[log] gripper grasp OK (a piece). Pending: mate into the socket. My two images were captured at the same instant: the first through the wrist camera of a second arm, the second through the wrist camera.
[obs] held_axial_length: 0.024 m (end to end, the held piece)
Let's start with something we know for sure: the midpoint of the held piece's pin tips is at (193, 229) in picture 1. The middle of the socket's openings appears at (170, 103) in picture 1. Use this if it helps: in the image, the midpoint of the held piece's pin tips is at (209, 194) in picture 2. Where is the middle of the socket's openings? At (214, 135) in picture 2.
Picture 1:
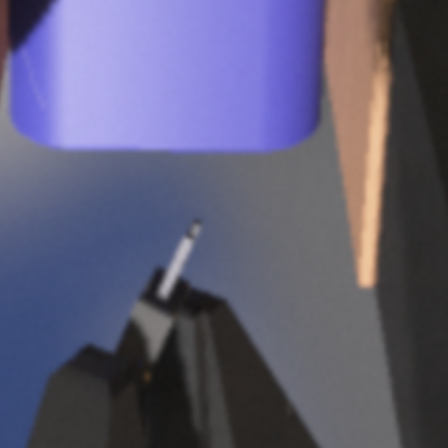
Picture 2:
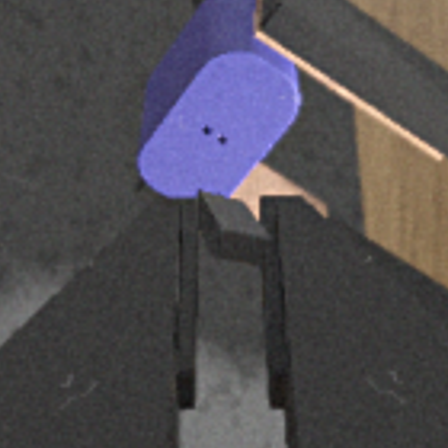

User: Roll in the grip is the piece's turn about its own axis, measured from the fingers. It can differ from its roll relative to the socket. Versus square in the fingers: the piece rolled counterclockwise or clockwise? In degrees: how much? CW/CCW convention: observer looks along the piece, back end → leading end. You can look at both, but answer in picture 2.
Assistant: Can't tell exactly from this view: somewhere between 23 degrees clockwise and 10 degrees counterclockwise. I'd look again from closer, or from another side.
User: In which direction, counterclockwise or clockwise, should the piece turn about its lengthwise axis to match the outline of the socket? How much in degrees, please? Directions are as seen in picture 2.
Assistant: Unclear from this view: somewhere between 26 degrees clockwise and 7 degrees counterclockwise. A closer look or another angle would help.
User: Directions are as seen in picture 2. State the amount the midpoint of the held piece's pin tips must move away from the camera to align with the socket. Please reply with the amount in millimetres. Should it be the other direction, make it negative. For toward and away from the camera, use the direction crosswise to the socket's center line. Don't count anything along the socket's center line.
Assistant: -2.3
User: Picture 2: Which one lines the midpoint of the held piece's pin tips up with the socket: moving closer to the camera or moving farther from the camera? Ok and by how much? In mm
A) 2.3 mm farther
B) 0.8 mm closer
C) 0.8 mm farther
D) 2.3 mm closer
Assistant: D
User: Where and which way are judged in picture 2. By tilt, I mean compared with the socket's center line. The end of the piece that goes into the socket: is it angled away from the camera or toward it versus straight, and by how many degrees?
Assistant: Away from the camera, 18°
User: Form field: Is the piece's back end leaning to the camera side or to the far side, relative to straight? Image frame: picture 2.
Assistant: The back end leans 18° to the camera side.
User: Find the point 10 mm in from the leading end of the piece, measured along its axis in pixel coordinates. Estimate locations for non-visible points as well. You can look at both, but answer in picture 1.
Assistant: (153, 316)
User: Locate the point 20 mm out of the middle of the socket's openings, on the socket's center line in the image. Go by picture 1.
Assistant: (167, 300)
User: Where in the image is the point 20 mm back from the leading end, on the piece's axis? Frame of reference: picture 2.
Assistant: (235, 237)
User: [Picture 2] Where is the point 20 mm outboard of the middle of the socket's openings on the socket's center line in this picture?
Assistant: (212, 213)
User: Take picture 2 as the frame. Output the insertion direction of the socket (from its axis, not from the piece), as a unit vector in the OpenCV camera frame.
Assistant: [0.00, -0.56, 0.83]
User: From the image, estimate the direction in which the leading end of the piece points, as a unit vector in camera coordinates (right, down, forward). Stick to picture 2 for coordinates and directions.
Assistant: [-0.17, -0.28, 0.95]
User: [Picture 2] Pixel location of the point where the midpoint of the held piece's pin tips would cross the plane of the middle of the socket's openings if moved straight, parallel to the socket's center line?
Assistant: (210, 149)
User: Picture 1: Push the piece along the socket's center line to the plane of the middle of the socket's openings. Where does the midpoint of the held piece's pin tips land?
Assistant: (196, 108)
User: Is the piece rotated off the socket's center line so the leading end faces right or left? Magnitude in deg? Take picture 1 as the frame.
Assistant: right, 20 degrees
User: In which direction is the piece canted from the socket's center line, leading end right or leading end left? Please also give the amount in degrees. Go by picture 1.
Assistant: right, 20 degrees
